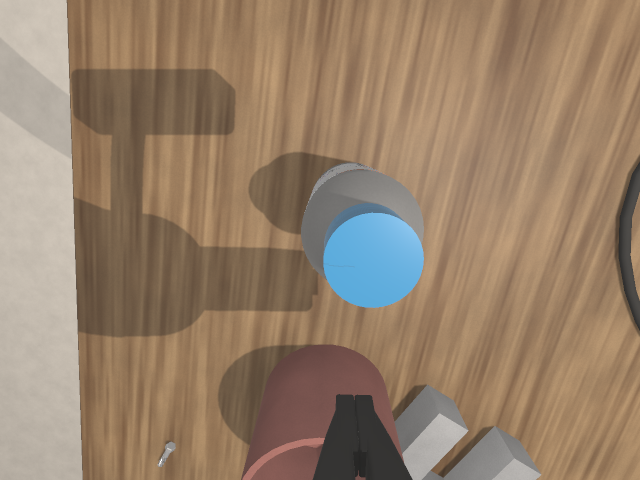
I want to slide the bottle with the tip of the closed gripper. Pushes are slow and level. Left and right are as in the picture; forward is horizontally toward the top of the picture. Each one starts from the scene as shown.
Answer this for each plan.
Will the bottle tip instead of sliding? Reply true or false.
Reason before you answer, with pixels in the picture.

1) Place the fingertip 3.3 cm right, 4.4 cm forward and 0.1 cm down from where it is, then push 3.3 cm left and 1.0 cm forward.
Center of mass: (356, 217)
Path: (467, 282) to (358, 249)
The push is 10.3 cm up, and the edge of the base is 2.3 cm past the center of mass.
Tipping takes table friction over about 0.2, and most tables have more.
Answer: true

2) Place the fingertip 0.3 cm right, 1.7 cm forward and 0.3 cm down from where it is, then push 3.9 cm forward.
Center of mass: (356, 217)
Path: (364, 355) to (369, 241)
The push is 10.1 cm up, and the edge of the base is 2.3 cm past the center of mass.
Tipping takes table friction over about 0.2, and most tables have more.
Answer: true
